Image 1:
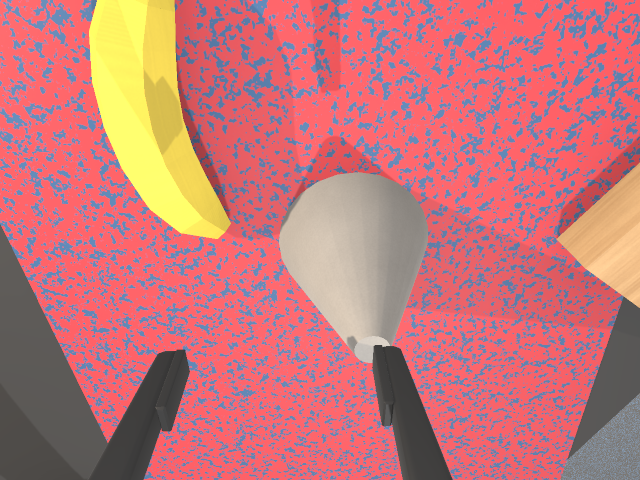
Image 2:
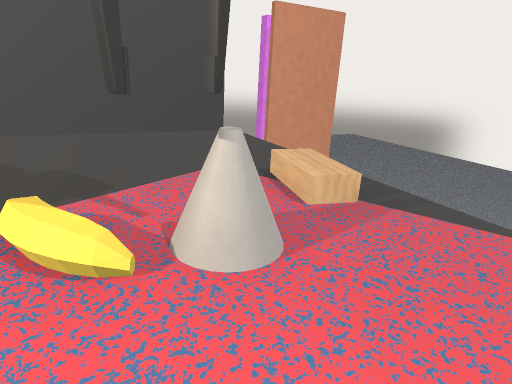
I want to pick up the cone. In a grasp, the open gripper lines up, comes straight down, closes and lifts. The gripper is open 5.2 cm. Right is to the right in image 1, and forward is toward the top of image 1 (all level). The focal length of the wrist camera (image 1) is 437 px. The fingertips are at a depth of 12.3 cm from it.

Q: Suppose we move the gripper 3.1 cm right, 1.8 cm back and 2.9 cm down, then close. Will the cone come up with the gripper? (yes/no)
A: yes

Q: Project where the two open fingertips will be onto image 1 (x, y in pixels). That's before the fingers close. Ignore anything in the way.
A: [301, 335] and [445, 332]

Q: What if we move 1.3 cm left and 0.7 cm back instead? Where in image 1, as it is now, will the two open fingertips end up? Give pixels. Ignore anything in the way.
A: [146, 379] and [326, 375]

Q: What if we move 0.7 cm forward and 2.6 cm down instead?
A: [205, 285] and [365, 282]

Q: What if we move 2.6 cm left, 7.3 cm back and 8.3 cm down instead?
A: [196, 346] and [295, 344]

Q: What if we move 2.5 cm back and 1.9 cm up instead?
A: [185, 477] and [375, 472]

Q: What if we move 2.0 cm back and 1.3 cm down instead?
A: [206, 375] and [364, 372]

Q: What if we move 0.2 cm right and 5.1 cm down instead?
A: [224, 261] and [359, 258]
